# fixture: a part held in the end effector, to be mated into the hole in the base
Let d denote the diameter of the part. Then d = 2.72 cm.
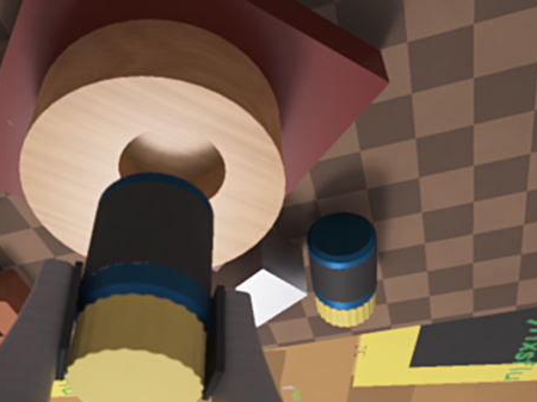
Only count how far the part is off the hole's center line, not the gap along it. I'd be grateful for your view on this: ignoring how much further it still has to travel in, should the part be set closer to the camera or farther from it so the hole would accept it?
farther
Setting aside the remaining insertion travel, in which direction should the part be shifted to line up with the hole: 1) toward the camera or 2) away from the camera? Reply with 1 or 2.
2
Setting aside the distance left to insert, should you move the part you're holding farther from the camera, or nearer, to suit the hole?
Farther
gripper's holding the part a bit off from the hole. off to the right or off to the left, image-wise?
to the left
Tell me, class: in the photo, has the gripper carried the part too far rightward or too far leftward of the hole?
It has carried it too far leftward.
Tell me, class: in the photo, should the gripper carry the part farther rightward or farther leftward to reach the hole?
It should carry it farther rightward.
